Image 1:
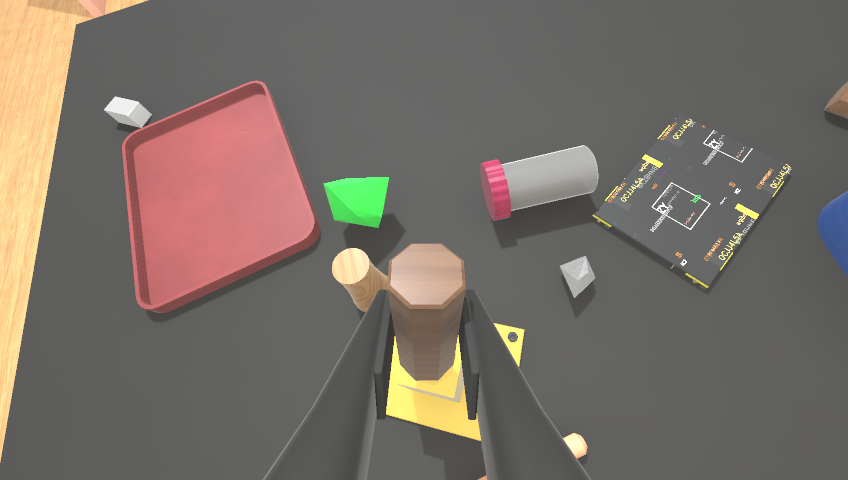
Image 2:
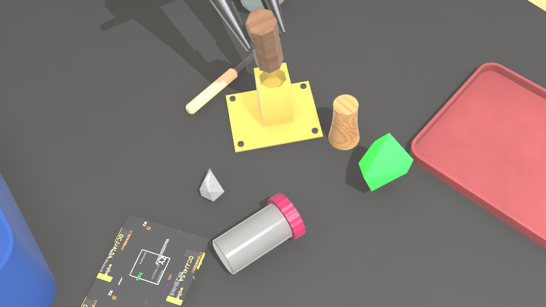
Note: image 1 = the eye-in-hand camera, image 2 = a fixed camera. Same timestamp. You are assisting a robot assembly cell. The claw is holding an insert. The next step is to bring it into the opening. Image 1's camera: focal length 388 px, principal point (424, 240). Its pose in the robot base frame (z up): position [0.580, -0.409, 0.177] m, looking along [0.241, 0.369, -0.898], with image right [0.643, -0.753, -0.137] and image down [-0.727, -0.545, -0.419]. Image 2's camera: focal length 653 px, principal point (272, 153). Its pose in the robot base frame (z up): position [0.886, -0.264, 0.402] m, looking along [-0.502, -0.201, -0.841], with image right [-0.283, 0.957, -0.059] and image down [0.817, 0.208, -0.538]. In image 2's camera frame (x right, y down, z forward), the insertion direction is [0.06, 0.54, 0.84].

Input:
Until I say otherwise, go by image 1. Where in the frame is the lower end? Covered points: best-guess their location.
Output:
(426, 354)

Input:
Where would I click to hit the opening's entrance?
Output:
(430, 358)

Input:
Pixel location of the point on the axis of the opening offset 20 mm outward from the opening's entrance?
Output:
(424, 350)

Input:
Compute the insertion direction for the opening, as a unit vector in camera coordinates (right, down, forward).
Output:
[0.14, 0.42, 0.90]

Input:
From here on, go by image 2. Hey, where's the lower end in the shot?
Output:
(269, 60)

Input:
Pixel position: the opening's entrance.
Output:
(272, 77)

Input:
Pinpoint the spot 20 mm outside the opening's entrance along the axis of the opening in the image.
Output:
(271, 60)

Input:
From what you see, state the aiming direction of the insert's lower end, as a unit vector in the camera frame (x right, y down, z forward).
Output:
[0.09, 0.32, 0.94]

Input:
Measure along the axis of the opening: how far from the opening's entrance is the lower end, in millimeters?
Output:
19 mm

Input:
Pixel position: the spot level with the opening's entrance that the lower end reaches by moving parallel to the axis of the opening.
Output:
(271, 77)

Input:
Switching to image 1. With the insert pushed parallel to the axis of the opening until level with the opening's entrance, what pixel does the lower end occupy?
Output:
(432, 361)

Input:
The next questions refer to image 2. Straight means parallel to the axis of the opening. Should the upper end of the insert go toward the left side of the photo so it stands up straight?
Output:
No

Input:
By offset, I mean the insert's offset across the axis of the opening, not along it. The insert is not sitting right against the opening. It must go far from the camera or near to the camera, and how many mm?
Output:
Near to the camera, by 1 mm.

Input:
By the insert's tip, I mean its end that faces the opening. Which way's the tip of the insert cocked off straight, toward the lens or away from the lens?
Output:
Away

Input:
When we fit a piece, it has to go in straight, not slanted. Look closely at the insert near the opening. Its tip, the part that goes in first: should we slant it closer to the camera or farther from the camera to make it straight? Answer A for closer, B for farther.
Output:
A

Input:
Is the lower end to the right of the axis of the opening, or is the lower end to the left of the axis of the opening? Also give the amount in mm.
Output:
1 mm left

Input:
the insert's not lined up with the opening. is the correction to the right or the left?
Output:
to the right

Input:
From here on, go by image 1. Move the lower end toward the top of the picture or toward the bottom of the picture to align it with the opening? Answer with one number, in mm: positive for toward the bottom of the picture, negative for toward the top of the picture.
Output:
-1

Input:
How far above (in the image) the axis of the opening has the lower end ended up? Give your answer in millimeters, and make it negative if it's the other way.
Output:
-1
